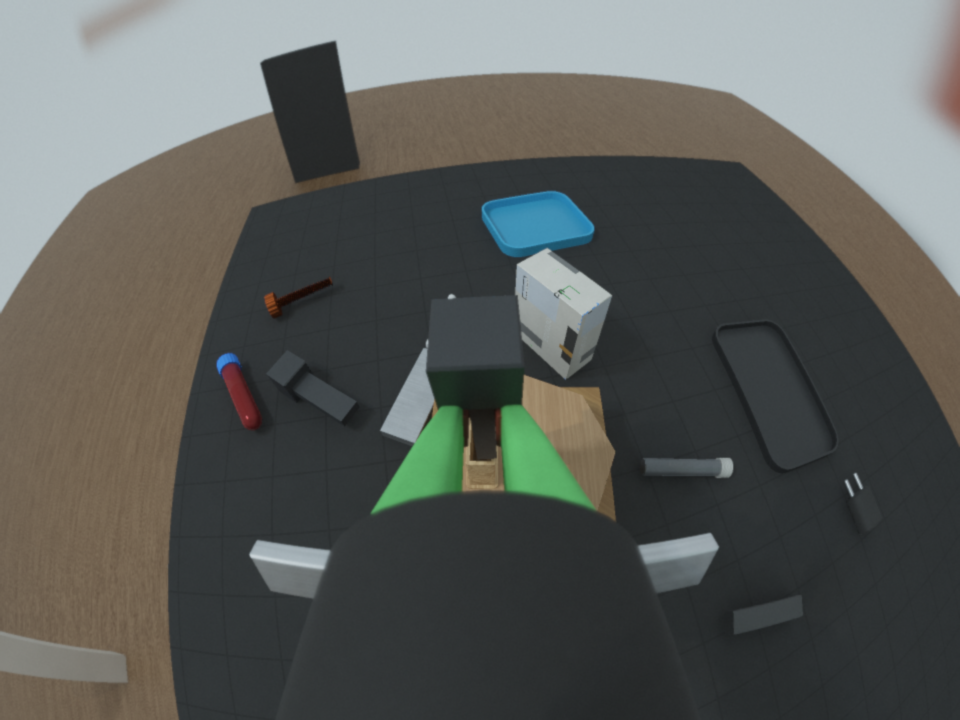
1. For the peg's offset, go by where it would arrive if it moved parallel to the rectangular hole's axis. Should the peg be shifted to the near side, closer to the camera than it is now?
No
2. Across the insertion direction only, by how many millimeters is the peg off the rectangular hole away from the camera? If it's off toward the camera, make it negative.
-2.0 mm
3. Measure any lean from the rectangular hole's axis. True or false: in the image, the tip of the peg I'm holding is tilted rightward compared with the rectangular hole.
True
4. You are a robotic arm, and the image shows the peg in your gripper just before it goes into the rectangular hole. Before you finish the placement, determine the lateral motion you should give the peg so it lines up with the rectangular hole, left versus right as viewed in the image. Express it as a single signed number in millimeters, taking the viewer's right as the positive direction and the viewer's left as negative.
-3.2 mm
